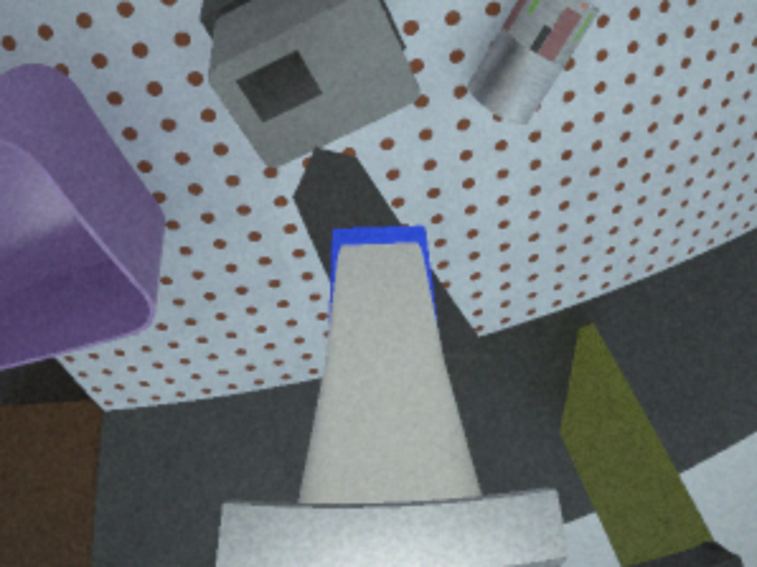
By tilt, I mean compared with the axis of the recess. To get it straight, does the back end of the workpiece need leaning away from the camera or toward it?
Away from the camera

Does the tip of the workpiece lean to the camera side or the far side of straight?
It leans to the far side, by 4°.

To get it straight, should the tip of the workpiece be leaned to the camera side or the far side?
Lean it 4° to the camera side.

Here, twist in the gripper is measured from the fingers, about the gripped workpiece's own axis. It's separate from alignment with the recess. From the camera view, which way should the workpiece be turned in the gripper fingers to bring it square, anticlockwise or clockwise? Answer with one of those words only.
anticlockwise

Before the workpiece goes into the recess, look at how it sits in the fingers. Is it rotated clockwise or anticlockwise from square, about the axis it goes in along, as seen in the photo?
It's rotated clockwise from square.

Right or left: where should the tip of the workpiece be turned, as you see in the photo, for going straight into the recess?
right

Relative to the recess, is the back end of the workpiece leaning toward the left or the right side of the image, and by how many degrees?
Toward the right side, 10 degrees

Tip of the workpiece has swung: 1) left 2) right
1

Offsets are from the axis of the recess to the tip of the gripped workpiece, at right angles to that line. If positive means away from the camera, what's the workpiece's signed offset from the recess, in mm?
+14.3 mm

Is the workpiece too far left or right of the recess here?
right

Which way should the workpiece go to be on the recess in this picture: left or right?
left

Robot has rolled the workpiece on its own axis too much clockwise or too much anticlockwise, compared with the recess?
anticlockwise

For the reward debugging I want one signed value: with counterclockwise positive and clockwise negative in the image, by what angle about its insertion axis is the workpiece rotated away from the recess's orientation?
39°

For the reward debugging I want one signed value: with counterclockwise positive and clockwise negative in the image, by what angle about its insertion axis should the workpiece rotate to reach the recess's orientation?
-39°
